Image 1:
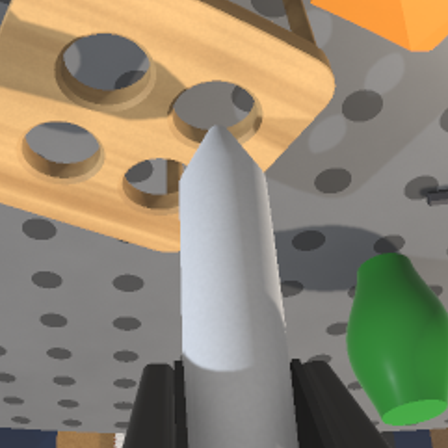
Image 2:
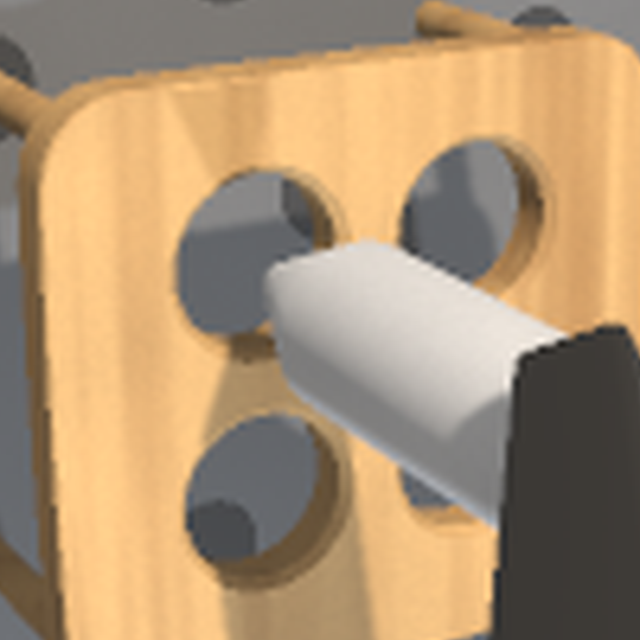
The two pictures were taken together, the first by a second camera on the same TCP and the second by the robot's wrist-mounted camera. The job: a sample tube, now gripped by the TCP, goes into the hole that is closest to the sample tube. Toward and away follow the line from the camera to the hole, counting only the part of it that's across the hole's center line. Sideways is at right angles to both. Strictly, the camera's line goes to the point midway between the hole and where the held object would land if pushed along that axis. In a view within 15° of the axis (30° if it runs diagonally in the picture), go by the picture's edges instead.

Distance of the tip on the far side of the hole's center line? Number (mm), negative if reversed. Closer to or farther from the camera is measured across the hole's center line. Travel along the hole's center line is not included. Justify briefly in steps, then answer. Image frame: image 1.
Image 1: tip at (218,132), hole at (215,117)
Image 2: tip at (281,282), hole at (262,265)
Let g be the gap along the axis, d the offset away from image 1's camera, and s the offset to the right in image 1
s ≈ 0.4 mm
In image 1 it looks 3.2 mm out along the axis: 0.66 g + 0.75 d = 3.2
In image 2 it looks 0.6 mm across the axis (down is positive): -0.94 d - 0.34 s = 0.6
Solving: g = 5.7 mm, d = -0.8 mm
So: -0.8

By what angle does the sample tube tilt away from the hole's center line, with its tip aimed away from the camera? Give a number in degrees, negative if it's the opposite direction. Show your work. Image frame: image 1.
If it were straight, the sample tube would be seen about 43° from end-on
It's seen about 43° from end-on
Its back end leans 43 - 43 = 0°
So: 0

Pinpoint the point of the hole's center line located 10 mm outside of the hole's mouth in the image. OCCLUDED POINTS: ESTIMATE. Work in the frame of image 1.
(217,149)

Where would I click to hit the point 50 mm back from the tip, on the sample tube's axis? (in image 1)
(234,341)

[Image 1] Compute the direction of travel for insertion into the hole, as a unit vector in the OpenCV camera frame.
[-0.01, -0.81, 0.58]

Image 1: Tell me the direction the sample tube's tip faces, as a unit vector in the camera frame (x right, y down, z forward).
[-0.01, -0.81, 0.59]

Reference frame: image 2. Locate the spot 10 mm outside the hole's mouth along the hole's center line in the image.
(309,292)

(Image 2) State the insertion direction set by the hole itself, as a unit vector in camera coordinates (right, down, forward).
[-0.62, -0.20, 0.76]

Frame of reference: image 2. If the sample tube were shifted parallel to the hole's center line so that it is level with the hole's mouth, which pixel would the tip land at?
(255,267)

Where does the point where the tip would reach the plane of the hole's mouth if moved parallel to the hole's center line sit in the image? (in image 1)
(216,114)
